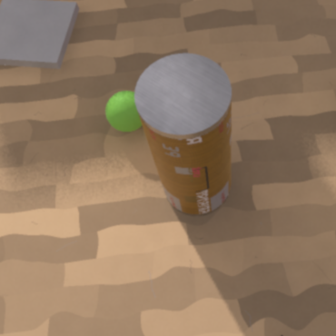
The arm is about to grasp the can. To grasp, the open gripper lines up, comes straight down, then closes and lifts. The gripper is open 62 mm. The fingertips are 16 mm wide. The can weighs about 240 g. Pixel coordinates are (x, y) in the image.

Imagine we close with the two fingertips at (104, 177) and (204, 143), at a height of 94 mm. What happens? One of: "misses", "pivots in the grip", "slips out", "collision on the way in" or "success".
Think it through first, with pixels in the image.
Way in: a finger hits the can at (198, 98).
Answer: collision on the way in
